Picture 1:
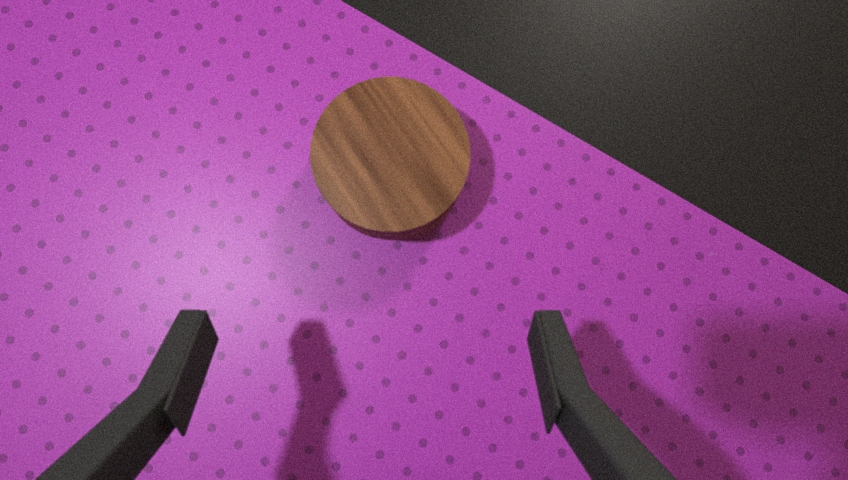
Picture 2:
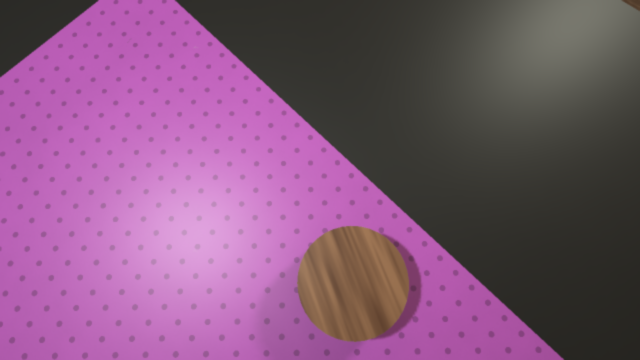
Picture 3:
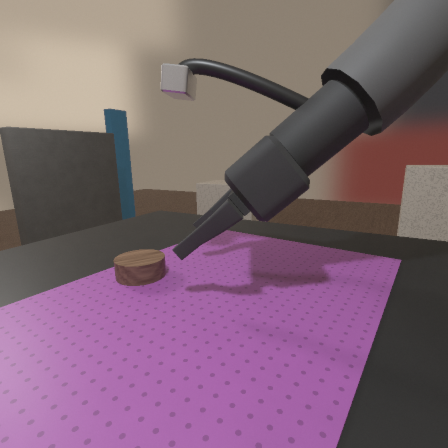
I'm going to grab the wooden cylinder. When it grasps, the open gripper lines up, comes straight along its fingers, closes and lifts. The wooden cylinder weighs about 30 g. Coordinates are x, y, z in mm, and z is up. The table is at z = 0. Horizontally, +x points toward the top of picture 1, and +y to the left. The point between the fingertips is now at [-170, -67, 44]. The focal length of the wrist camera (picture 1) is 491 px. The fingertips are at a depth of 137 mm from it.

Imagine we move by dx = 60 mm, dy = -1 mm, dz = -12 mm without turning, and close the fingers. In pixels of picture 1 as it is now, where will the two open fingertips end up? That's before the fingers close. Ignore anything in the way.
[242, 129] and [519, 132]

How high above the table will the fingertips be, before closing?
33 mm

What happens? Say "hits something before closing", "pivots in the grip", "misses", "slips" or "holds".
misses
